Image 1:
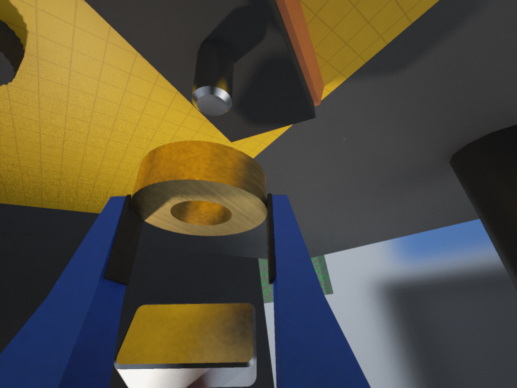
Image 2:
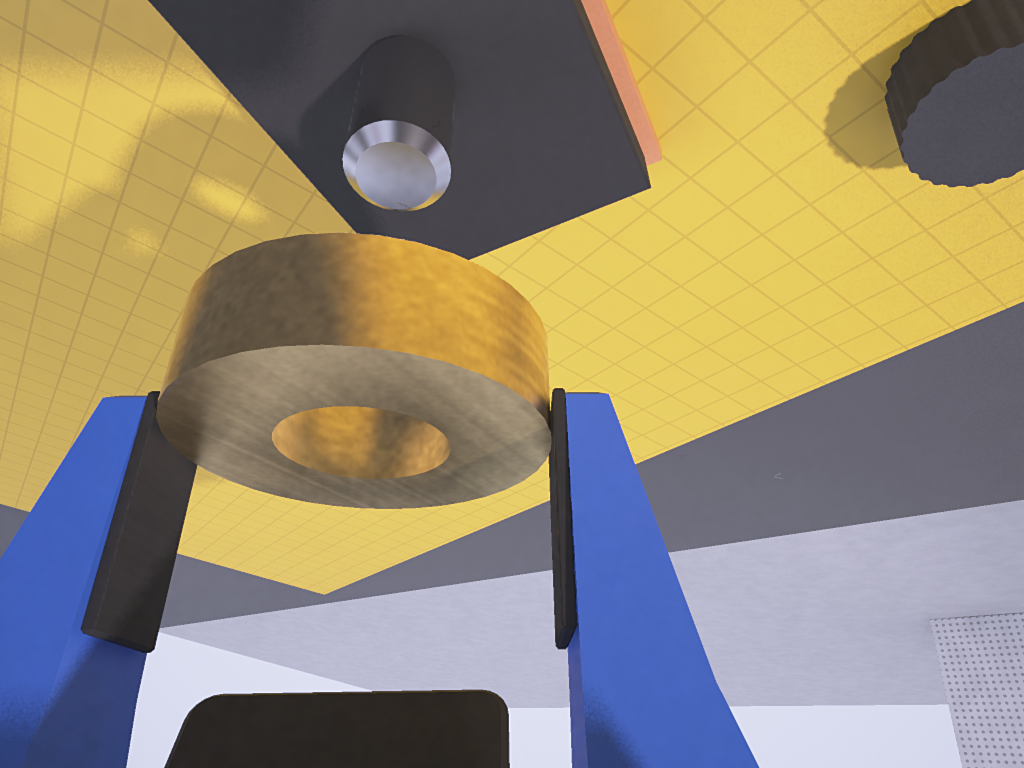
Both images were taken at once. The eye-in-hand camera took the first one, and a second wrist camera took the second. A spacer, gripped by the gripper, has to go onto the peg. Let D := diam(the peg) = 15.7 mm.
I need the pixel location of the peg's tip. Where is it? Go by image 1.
(211, 105)
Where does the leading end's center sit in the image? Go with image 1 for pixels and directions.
(205, 180)
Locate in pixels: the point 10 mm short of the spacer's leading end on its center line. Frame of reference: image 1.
(202, 207)
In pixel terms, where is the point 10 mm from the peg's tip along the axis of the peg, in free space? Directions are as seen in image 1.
(210, 126)
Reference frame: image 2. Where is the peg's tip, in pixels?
(396, 177)
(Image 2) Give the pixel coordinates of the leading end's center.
(373, 349)
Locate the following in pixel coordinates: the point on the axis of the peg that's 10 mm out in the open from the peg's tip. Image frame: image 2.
(390, 222)
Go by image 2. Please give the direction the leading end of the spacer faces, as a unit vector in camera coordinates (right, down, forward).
[-0.01, -0.87, 0.49]
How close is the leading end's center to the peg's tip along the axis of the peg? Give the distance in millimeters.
32 mm
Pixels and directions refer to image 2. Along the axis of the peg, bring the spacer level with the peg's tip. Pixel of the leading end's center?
(396, 178)
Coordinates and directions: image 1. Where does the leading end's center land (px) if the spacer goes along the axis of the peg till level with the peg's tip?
(211, 105)
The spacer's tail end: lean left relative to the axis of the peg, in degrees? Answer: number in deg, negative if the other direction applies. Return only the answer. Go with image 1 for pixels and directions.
1
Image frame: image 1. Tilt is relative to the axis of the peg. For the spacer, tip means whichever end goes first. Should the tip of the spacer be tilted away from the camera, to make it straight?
No
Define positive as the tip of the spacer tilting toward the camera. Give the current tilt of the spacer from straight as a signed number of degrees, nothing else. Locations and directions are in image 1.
-7
